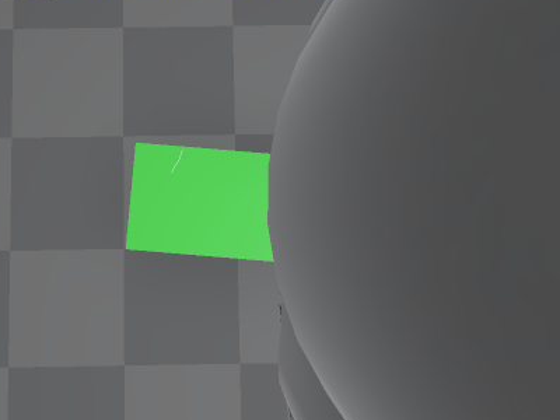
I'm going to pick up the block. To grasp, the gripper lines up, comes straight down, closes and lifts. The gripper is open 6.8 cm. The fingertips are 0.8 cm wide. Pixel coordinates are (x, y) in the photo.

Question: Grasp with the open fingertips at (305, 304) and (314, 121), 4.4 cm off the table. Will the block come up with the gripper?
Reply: No
